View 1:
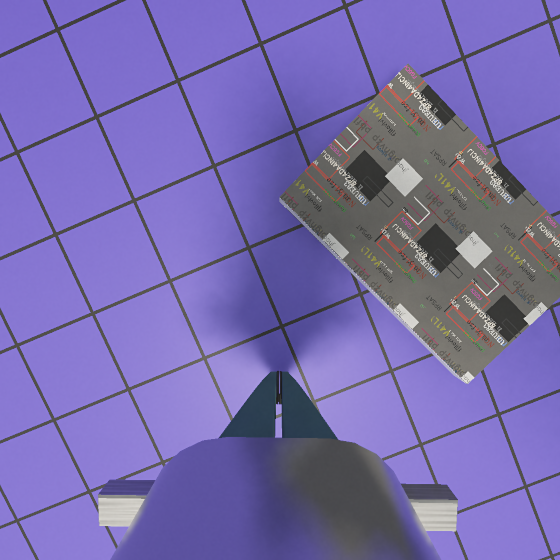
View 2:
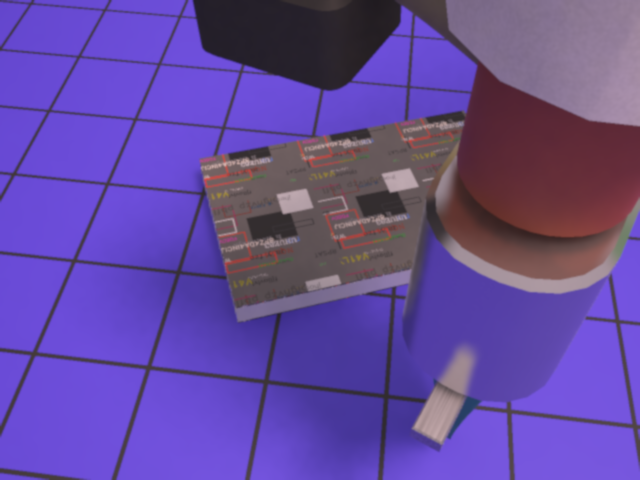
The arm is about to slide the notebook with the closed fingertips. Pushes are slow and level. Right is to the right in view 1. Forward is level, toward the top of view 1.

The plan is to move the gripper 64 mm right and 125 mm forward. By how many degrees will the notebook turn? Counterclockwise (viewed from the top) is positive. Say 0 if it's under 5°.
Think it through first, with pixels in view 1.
The push goes from [279, 375] to [394, 156].
In view 1, it goes mostly up.
The center of mass is at [432, 231].
The push's line passes left of the center of mass.
Pushing up, left of the center of mass, turns it clockwise.
Answer: -38

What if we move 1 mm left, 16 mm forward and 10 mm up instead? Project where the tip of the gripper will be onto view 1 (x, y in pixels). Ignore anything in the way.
[278, 354]
